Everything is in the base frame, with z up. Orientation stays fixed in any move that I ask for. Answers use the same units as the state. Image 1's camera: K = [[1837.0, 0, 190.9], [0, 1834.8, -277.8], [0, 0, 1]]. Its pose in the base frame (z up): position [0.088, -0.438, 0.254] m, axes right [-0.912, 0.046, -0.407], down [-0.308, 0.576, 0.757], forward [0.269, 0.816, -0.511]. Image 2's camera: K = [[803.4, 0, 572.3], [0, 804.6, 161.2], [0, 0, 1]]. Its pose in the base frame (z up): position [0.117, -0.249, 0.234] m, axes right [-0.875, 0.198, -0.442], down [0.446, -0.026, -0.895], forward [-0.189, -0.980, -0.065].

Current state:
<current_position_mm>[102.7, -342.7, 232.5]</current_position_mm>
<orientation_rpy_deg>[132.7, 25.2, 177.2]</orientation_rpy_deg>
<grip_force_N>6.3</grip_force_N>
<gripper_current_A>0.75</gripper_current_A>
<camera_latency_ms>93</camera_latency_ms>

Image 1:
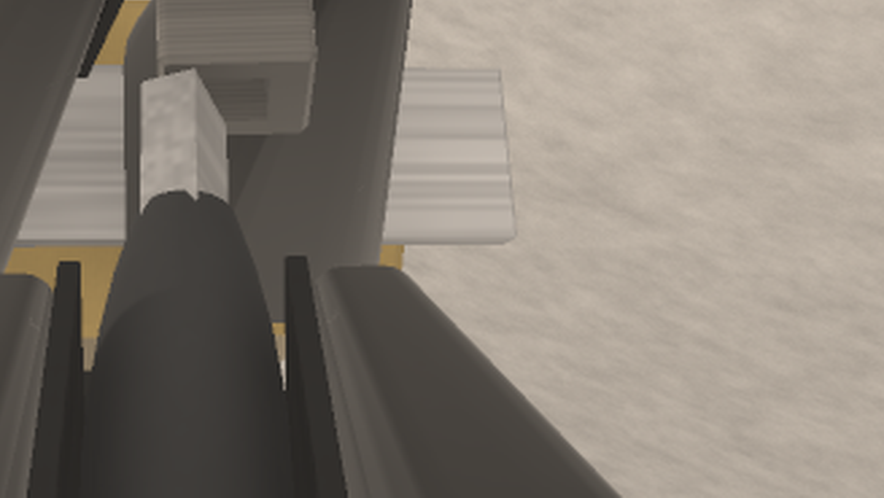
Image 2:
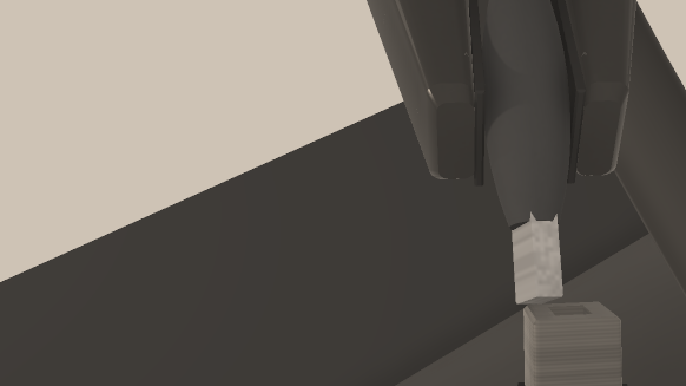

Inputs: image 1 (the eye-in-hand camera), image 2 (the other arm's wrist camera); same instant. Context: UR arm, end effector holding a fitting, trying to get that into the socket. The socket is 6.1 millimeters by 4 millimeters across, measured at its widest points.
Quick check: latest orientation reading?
[132.7, 25.2, 177.2]
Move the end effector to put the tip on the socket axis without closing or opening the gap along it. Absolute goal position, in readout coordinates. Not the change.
[100.0, -340.5, 231.2]
